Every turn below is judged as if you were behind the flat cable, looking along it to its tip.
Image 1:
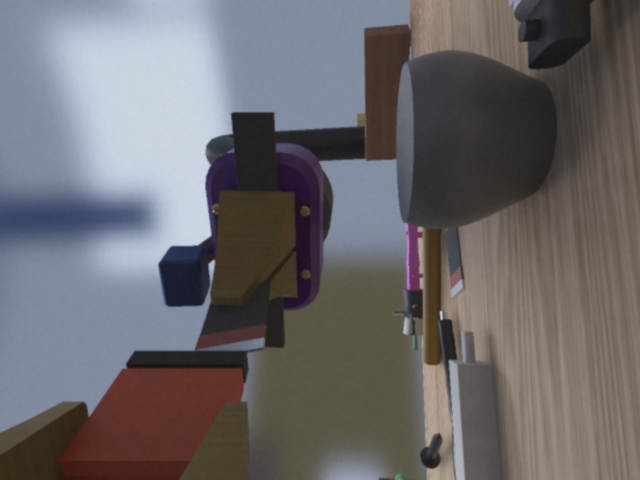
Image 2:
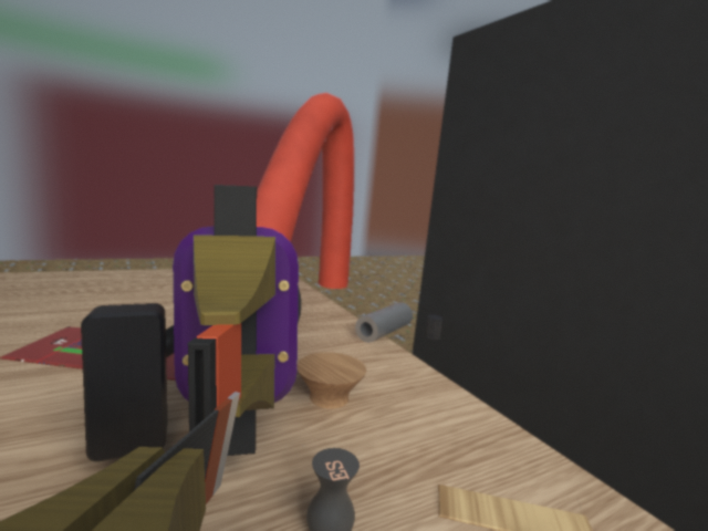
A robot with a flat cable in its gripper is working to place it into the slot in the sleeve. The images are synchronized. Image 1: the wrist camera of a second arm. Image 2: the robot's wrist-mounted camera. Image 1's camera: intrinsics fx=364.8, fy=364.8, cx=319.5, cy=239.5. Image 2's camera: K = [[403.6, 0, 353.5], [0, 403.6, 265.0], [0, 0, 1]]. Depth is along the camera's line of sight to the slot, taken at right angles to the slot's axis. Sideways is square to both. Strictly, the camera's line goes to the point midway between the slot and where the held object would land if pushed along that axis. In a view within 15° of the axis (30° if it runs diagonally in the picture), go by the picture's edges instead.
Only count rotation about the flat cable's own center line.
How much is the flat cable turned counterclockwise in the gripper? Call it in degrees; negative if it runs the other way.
-10.9
